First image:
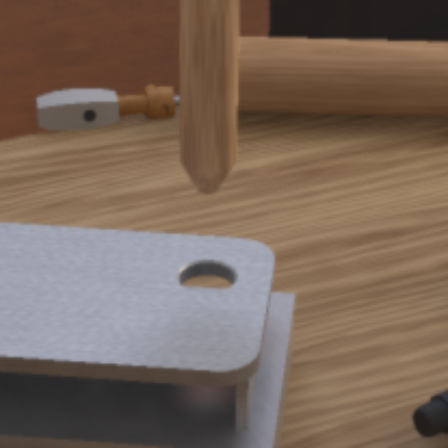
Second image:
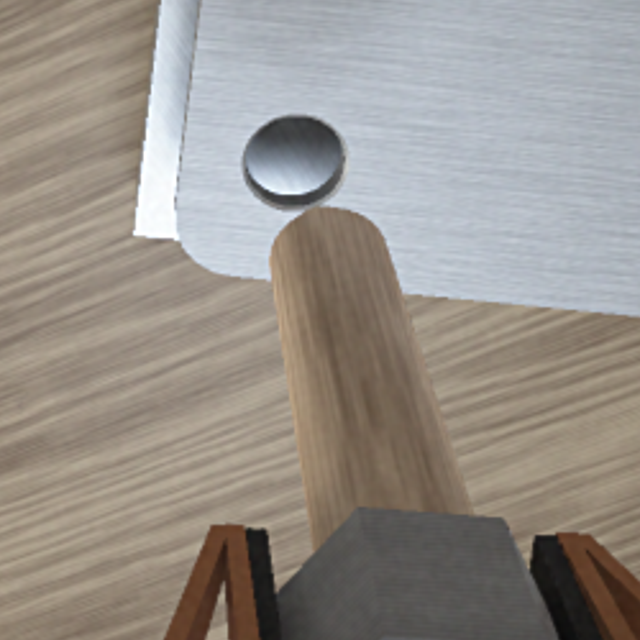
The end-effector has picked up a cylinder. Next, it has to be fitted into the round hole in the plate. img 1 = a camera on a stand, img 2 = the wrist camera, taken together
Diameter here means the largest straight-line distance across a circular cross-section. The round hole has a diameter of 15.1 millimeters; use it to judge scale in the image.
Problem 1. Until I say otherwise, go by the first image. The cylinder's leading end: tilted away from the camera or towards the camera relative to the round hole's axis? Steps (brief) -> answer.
If it were straight, the cylinder would be seen about 60° from end-on
It's seen about 62° from end-on
Its back end leans 62 - 60 = 2° away from the camera, so its leading end points towards the camera
Final answer: Towards

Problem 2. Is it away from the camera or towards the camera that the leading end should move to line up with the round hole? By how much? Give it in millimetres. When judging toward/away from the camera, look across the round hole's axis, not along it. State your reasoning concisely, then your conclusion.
The first image: leading end at (207, 188), round hole at (207, 276)
The second image: leading end at (320, 225), round hole at (295, 163)
Let g be the gap along the axis, d the offset away from the first image's camera, and s the offset to the right in the first image
s ≈ -0.1 mm
In the first image it looks 22.3 mm out along the axis: 0.84 g + 0.54 d = 22.3
In the second image it looks 8.5 mm out along the axis: 0.42 g + 0.88 d - 0.22 s = 8.5
Solving: g = 29.4 mm, d = -4.4 mm
Final answer: Away, 4.4 mm

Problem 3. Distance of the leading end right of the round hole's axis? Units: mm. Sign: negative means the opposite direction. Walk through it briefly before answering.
Leading end at (207, 188), round hole at (207, 276)
Gap along the axis ≈ 29.5 mm
Pushed straight in, it lands at (206, 285)
Its miss has a component of 0.4 px left
Scale that way ≈ 3.76 px/mm
Offset = 0.4 / 3.76 = 0.1 mm
Final answer: -0.1
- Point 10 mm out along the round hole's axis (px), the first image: (207, 244)
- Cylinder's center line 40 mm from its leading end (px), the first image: (209, 47)
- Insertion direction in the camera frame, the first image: [-0.03, 0.90, 0.44]
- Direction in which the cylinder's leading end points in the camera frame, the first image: [-0.04, 0.91, 0.41]
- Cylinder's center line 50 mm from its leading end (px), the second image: (381, 483)
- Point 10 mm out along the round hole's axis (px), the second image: (302, 191)
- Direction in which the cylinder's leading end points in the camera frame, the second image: [0.03, -0.38, 0.92]
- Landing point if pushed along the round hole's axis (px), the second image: (296, 136)

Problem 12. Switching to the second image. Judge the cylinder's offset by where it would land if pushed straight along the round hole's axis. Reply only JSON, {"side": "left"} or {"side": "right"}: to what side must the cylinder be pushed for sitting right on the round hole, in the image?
{"side": "left"}

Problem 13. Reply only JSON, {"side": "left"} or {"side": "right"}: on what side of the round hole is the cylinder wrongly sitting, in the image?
{"side": "right"}
